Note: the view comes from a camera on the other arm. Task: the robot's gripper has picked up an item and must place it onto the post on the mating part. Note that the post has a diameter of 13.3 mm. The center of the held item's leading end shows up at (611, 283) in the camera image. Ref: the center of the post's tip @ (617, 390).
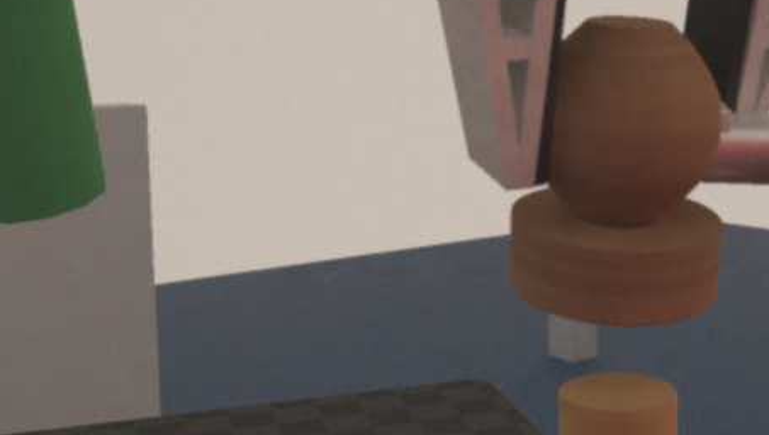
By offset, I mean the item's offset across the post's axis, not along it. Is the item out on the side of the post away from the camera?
Yes
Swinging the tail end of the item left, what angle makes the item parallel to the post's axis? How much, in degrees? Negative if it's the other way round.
5
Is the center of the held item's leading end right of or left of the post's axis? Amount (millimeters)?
1 mm left
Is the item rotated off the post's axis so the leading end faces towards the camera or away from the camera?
away
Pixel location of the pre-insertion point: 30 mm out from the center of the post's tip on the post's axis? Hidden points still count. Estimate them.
(613, 124)
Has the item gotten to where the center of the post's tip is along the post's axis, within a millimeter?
no
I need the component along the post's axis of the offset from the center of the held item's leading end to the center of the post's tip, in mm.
11
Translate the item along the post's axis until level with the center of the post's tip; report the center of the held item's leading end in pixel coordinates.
(612, 378)
